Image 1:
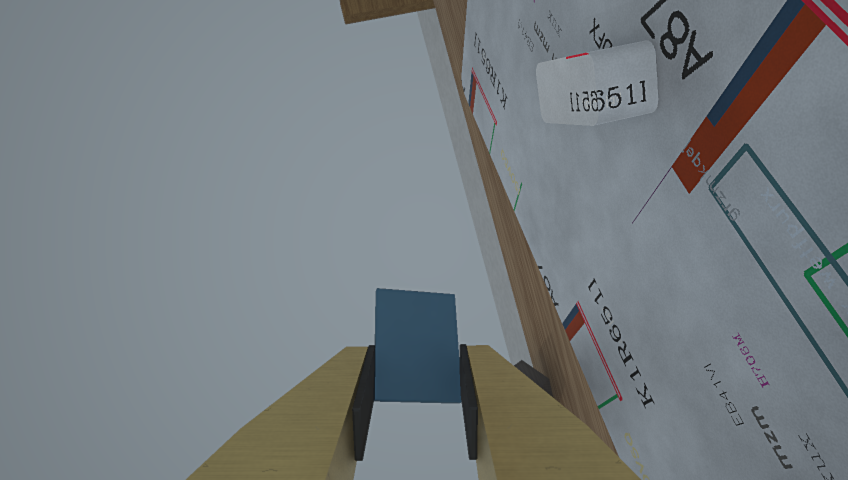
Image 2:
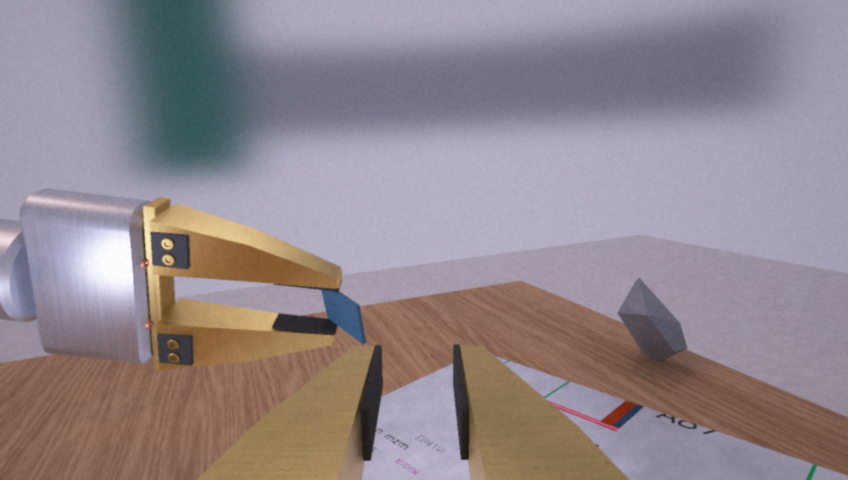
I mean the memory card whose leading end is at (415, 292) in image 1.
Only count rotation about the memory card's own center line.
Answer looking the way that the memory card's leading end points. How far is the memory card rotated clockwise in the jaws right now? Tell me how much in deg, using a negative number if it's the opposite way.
15
